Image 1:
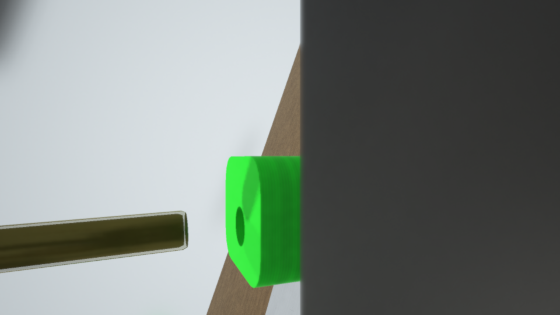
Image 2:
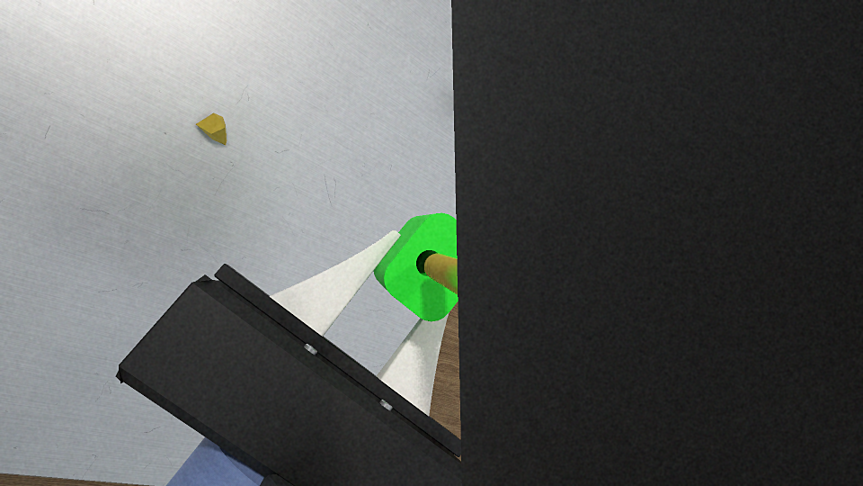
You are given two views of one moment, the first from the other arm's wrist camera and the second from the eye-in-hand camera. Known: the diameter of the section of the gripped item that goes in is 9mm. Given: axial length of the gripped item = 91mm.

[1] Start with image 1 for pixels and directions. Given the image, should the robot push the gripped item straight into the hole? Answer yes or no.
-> Yes. It's lined up and straight, so guide it straight in.
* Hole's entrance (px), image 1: (239, 226)
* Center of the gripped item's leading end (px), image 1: (186, 229)
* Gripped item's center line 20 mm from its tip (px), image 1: (87, 239)
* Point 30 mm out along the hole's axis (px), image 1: (102, 236)
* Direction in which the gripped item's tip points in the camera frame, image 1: [0.93, -0.03, 0.37]
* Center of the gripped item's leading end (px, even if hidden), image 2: (436, 266)
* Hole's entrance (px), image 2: (429, 263)
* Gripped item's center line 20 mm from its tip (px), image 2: (448, 271)
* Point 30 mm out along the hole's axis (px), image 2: (448, 270)
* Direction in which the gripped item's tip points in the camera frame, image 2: [-0.16, -0.03, 0.99]
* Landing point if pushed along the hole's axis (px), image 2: (429, 263)
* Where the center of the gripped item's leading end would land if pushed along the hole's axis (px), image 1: (240, 225)
